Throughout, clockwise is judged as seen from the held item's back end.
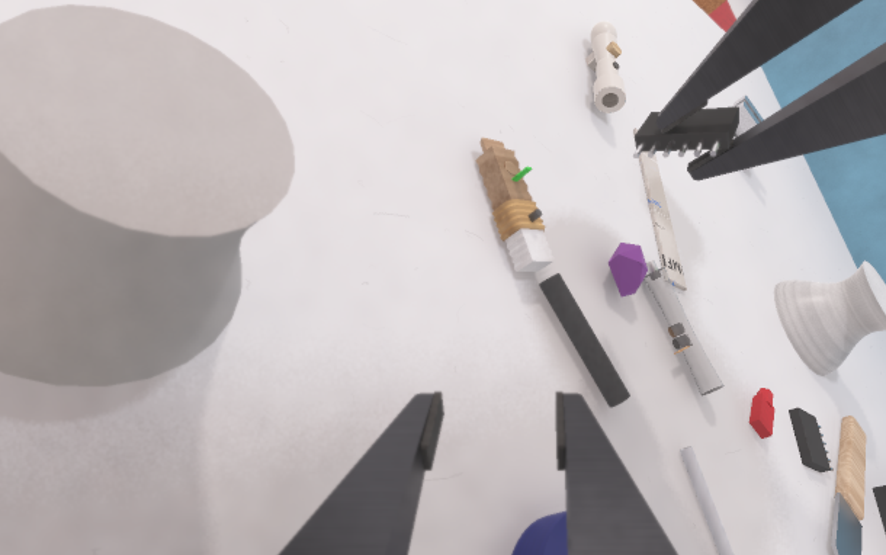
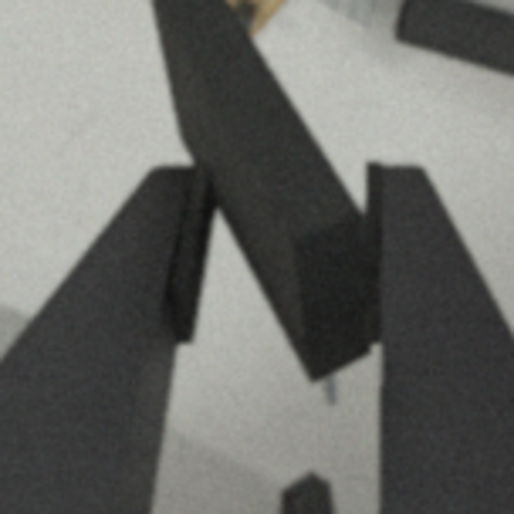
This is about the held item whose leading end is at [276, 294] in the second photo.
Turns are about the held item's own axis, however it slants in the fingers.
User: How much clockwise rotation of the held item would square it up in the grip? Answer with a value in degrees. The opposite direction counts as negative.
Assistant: 28
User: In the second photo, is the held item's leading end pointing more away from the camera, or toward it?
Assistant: away
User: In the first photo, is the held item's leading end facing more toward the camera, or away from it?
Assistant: toward
